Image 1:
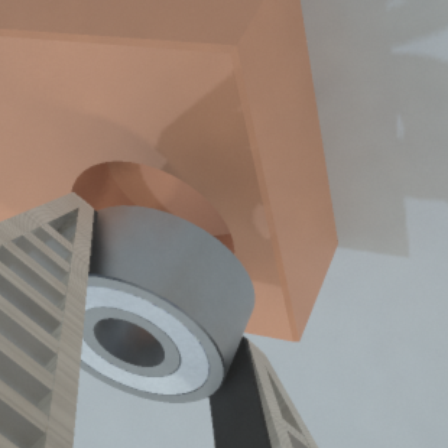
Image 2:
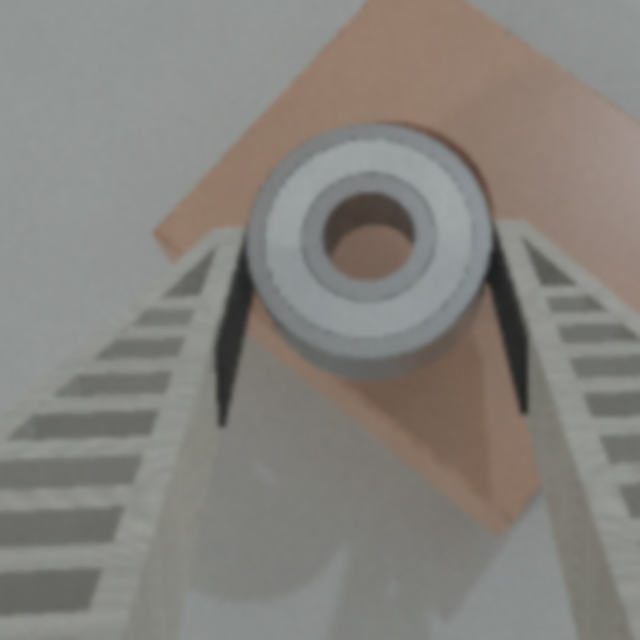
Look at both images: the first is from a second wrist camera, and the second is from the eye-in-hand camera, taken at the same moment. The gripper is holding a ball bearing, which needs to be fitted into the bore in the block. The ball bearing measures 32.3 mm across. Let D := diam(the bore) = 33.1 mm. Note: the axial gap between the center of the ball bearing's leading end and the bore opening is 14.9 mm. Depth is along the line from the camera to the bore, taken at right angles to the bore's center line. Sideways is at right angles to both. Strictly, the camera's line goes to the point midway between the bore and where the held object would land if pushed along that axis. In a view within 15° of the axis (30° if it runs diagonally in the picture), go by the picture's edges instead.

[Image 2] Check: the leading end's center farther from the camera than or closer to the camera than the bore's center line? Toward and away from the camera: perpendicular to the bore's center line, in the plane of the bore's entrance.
closer
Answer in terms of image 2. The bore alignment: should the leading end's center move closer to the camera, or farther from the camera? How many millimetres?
farther, 12 mm
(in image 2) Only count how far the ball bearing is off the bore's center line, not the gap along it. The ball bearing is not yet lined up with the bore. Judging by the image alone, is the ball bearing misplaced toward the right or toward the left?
Toward the left
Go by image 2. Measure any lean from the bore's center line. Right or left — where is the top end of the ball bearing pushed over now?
It is pushed over to the left.
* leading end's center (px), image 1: [163, 273]
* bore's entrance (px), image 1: [151, 228]
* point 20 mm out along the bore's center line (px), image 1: [104, 309]
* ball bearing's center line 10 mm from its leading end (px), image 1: [140, 320]
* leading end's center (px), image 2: [374, 266]
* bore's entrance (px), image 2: [389, 217]
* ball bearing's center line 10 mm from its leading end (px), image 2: [370, 246]
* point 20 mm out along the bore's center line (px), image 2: [388, 173]
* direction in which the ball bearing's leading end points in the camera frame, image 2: [-0.03, 0.40, 0.91]
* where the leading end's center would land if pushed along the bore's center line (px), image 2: [376, 293]
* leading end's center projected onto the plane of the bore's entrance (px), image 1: [197, 212]
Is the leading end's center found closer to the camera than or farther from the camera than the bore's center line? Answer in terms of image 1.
closer
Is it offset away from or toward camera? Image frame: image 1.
Toward
